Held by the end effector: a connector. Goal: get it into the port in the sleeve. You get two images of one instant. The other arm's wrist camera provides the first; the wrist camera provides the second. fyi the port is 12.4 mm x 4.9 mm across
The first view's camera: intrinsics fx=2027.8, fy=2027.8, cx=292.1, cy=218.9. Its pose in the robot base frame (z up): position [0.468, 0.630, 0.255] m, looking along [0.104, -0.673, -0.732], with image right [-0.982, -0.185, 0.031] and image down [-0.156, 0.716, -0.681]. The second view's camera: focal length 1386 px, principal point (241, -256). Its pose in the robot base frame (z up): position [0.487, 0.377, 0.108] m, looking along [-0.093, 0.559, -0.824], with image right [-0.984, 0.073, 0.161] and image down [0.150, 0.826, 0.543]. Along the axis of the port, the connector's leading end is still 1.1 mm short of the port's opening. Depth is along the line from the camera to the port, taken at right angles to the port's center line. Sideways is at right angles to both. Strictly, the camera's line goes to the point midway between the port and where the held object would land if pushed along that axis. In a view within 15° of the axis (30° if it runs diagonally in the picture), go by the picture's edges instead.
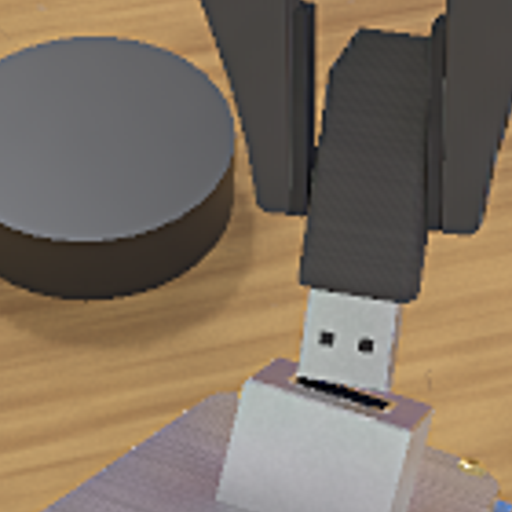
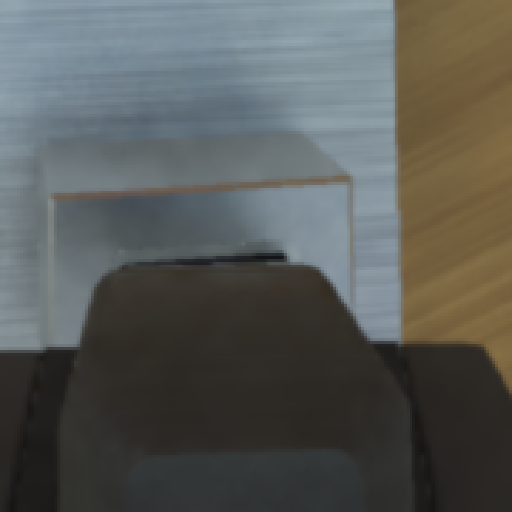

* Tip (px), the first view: (343, 384)
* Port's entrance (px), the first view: (342, 392)
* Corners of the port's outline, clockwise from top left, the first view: (292, 381), (302, 374), (391, 402), (382, 410)
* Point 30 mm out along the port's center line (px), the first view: (399, 173)
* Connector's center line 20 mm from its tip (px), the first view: (366, 232)
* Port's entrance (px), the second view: (205, 291)
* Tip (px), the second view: (207, 296)
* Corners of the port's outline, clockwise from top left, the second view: (119, 263), (288, 251), (289, 320), (120, 333)
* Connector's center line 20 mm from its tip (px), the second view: (218, 362)
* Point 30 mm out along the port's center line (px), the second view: (302, 474)
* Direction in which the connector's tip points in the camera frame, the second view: [-0.06, 0.20, 0.98]
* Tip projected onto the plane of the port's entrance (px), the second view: (204, 291)
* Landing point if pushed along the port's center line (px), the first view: (341, 392)
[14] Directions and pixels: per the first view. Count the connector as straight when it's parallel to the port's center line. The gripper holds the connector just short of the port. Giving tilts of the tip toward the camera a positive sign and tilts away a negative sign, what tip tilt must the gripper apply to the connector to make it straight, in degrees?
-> -9°
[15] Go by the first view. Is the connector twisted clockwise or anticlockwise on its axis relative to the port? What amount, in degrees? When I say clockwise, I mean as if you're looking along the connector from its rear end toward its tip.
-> 1° clockwise
